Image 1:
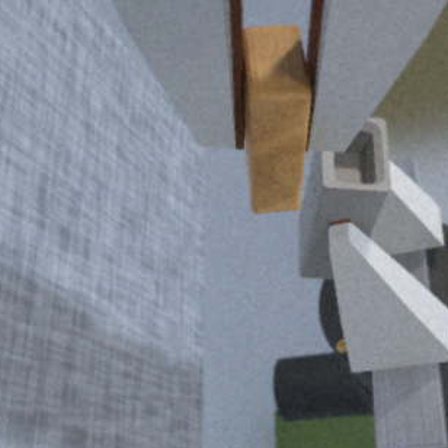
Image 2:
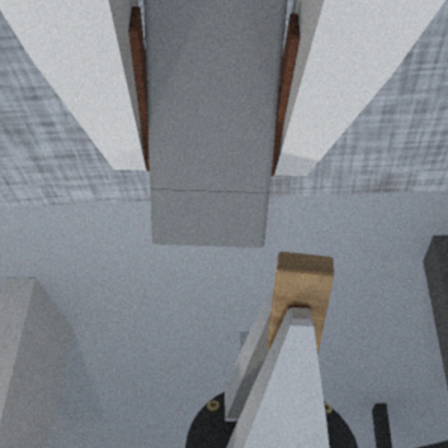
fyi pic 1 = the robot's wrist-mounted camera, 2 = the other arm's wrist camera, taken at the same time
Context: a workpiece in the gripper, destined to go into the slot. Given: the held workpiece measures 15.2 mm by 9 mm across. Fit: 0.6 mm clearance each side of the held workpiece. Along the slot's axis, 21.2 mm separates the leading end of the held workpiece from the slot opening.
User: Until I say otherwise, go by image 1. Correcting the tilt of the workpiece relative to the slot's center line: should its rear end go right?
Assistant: yes
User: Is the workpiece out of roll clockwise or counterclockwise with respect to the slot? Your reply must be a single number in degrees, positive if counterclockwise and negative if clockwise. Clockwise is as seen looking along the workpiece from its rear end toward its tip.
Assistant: 8
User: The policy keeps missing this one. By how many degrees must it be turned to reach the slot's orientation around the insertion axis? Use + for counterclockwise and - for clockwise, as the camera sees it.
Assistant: -8°
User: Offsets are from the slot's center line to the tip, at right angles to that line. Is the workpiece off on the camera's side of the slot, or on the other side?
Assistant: the camera's side
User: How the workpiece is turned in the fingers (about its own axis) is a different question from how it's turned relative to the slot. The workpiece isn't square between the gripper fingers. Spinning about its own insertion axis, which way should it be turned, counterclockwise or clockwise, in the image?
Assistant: clockwise
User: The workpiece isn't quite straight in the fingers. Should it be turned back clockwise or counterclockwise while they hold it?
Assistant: It should be turned back clockwise, 8 degrees.
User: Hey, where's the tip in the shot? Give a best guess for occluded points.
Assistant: (271, 180)
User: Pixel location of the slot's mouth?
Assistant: (355, 151)
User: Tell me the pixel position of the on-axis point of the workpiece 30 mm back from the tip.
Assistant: (275, 60)
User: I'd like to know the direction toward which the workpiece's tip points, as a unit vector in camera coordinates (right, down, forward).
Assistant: [-0.03, 0.49, 0.87]
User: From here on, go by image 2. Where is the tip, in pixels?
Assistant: (305, 262)
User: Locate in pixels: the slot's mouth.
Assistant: (208, 226)
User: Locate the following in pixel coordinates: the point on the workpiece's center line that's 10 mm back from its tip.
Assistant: (301, 291)
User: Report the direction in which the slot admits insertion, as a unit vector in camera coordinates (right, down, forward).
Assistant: [0.04, -0.83, -0.55]
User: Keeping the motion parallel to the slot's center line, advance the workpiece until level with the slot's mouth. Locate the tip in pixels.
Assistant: (316, 189)
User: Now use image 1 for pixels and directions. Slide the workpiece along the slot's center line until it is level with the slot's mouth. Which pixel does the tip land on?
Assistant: (263, 237)
